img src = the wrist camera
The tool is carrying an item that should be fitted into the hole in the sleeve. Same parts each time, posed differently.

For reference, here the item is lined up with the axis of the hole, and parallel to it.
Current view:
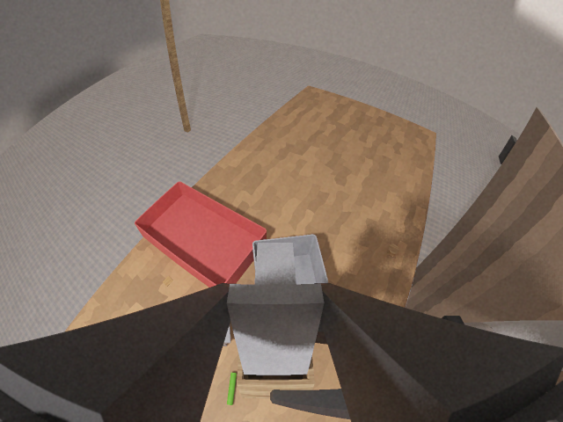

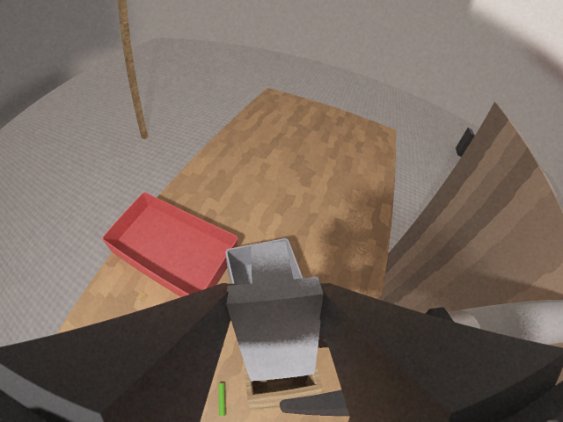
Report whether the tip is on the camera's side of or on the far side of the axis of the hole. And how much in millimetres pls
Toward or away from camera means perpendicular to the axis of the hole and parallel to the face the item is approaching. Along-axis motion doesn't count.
2.3 mm to the far side

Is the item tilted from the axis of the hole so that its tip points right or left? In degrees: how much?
5.4° right

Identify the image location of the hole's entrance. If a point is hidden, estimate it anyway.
(279, 362)

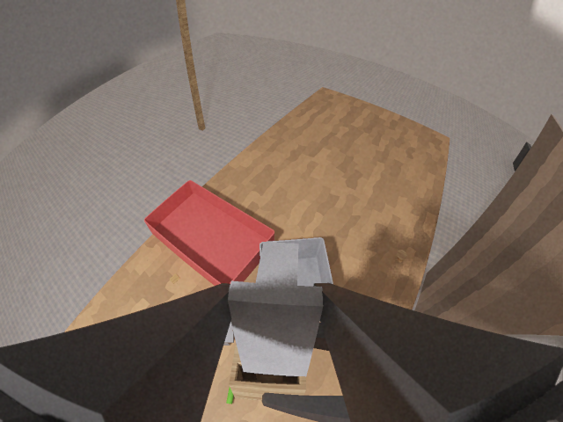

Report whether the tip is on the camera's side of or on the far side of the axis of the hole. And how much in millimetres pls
1.3 mm to the far side

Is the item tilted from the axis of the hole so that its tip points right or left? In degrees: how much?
0.0°

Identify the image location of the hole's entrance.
(269, 355)
